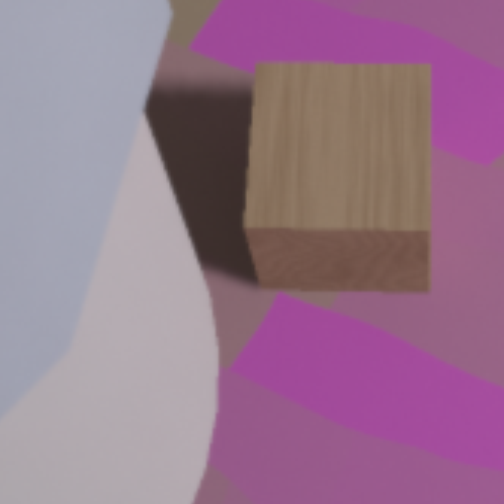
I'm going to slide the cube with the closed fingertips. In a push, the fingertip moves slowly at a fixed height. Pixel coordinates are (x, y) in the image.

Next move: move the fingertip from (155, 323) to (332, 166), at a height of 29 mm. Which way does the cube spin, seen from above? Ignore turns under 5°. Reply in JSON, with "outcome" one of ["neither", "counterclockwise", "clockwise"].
{"outcome": "neither"}
